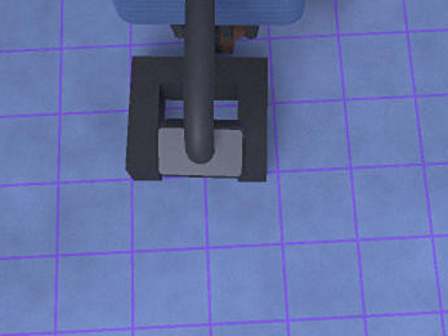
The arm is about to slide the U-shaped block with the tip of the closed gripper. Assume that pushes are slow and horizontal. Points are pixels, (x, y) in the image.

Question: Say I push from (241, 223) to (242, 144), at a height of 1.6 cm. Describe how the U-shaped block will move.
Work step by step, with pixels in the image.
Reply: In the image, it goes mostly up.
The center of mass is at (200, 109).
The push's line passes right of the center of mass.
Pushing up, right of the center of mass, turns it counterclockwise.
Answer: It slides, and turns counterclockwise by about 15° (seen from above).
